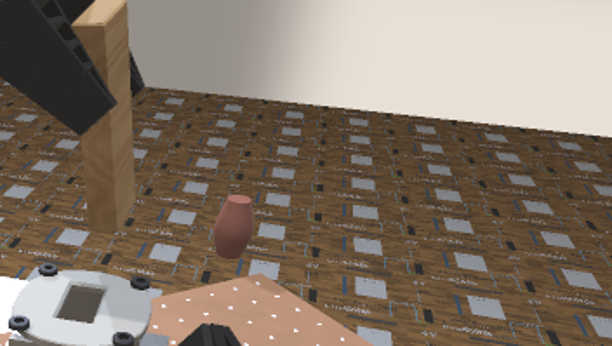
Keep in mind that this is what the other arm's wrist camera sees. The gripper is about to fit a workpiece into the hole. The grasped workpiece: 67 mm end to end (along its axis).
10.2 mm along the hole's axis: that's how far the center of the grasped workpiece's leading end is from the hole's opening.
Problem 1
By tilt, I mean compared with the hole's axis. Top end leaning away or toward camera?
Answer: toward
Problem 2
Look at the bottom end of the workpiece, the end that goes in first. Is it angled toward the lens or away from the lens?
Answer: away
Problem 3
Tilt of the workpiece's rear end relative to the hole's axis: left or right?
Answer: Left
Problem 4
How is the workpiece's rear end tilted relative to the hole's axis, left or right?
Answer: Left
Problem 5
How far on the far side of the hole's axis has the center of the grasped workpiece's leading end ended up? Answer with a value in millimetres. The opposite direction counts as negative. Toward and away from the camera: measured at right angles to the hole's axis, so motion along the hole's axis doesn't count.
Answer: 43.2
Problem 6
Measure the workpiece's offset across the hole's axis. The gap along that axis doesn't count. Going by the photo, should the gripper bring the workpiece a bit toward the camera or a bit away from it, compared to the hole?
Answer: A bit toward the camera, 43.2 mm.
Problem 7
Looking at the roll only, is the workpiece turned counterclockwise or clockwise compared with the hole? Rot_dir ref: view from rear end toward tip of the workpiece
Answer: Clockwise
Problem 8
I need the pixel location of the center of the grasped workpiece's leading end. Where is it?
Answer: (112, 216)
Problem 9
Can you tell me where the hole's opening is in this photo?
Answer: (81, 301)
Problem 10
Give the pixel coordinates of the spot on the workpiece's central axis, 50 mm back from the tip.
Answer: (103, 70)
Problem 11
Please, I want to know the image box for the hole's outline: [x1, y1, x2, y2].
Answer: [55, 282, 105, 322]
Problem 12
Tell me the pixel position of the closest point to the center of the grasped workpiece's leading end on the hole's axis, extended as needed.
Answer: (83, 271)
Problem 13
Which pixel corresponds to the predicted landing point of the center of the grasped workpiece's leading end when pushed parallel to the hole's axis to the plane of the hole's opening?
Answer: (110, 243)
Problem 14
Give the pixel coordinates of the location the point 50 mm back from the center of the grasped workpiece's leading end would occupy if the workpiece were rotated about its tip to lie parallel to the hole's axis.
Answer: (126, 63)
